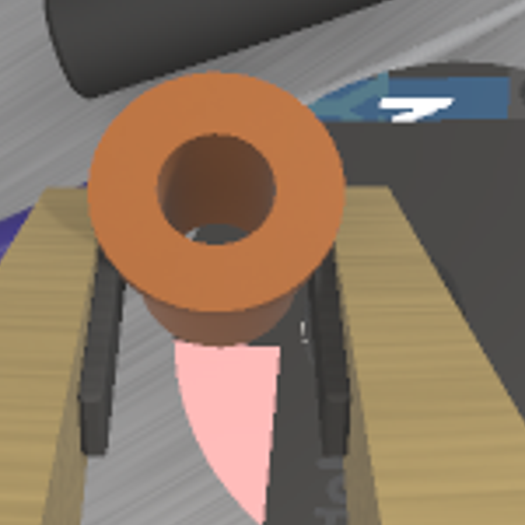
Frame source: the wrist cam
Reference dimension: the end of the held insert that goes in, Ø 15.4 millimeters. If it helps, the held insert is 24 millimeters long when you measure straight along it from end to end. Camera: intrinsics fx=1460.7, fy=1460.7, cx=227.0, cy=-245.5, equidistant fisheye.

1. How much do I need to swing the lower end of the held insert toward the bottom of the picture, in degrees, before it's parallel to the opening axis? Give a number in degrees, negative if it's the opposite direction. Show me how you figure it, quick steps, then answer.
Lower end at (217,270)
20 mm back along its center line: (216,204)
If it were straight, that would be at (162,210)
The difference has a component of 4.3 px toward the top of the picture
At about 11.29 px/mm, that's 4.3 / 11.29 = 0.4 mm
Its tail end leans asin(0.4 / 20) = 1° that way, so its lower end points toward the bottom of the picture
Final answer: -1
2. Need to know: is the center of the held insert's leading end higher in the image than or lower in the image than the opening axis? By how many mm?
Higher, 1.9 mm
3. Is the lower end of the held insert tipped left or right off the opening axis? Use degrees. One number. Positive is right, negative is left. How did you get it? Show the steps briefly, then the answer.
Lower end at (217,270)
20 mm back along its center line: (216,204)
If it were straight, that would be at (162,210)
The difference has a component of 52.2 px right
At about 11.68 px/mm, that's 52.2 / 11.68 = 4.5 mm
Its tail end leans asin(4.5 / 20) = 13° that way, so its lower end points left
Final answer: -13
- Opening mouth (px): (383,321)
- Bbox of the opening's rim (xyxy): [301, 244, 465, 401]
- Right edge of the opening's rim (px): (466,314)
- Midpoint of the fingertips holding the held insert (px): (217,211)
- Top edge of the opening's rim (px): (380,243)
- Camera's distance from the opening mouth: 15.7 cm
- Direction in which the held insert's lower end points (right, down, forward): [0.00, 0.59, 0.81]
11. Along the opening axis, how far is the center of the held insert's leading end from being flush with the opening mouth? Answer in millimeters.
Hard to tell when looking along the axis: about 11 to 28 mm. A side view would help.
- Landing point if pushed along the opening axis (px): (257,312)
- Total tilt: 13 degrees
